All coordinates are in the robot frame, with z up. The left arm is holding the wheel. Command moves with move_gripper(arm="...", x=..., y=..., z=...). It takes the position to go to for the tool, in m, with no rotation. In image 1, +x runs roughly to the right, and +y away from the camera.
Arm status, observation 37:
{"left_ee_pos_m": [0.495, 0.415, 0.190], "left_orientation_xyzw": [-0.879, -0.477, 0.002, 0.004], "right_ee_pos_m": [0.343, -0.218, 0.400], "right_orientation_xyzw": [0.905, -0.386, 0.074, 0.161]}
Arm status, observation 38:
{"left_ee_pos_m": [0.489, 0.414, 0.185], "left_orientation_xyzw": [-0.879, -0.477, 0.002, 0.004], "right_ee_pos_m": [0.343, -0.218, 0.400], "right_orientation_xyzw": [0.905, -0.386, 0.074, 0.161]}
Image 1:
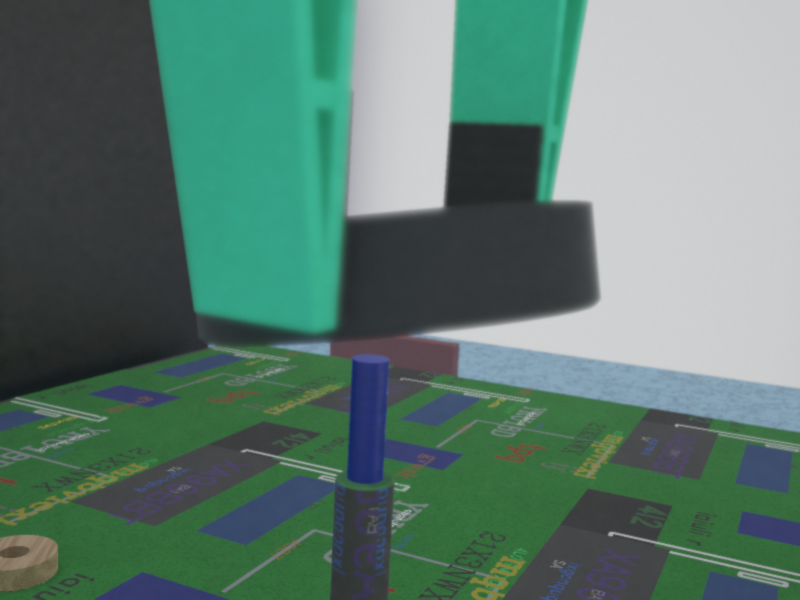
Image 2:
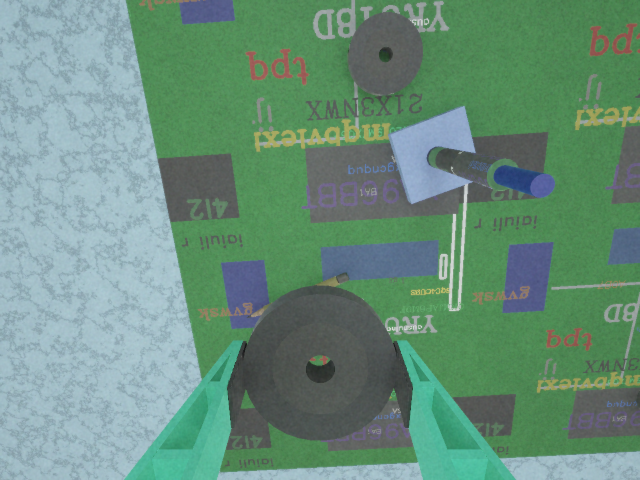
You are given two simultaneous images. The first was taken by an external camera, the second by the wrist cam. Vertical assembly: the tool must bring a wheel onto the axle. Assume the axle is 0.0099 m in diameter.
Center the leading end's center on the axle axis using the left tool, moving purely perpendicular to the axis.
move_gripper(arm="left", x=0.489, y=0.523, z=0.185)

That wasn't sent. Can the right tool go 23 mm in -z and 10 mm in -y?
move_gripper(arm="right", x=0.343, y=-0.228, z=0.377)

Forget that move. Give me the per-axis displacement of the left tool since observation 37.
[-0.006, -0.001, -0.005]
